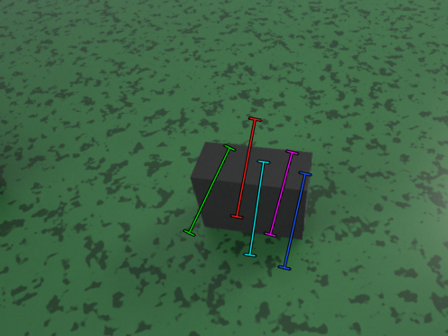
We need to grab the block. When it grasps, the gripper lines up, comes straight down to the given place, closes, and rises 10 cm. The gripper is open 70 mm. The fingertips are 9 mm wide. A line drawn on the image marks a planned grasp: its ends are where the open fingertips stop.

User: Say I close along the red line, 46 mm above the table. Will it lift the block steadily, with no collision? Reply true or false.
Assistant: false
